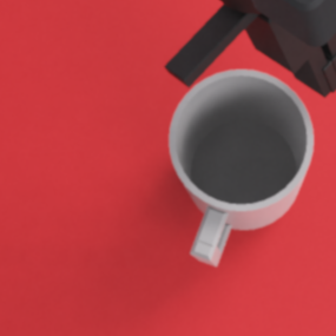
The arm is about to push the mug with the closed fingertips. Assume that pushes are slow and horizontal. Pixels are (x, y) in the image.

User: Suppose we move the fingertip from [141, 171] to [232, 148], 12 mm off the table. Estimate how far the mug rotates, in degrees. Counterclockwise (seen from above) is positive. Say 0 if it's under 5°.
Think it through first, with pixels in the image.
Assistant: In the image, it goes mostly right.
The center of mass is at [239, 169]. Projected to the push's height, it's at [240, 178].
The push's line passes above the center of mass.
Pushing right, above the center of mass, turns it clockwise.
Answer: -39
